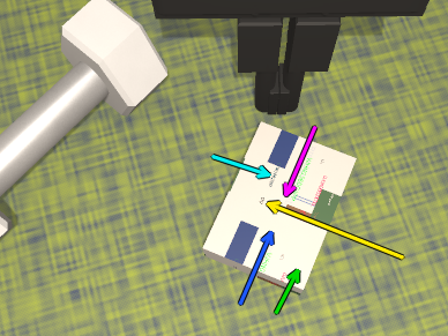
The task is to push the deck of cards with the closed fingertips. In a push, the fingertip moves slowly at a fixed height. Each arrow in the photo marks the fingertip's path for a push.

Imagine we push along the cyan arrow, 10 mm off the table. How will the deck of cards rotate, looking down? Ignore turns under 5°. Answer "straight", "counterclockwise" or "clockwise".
clockwise
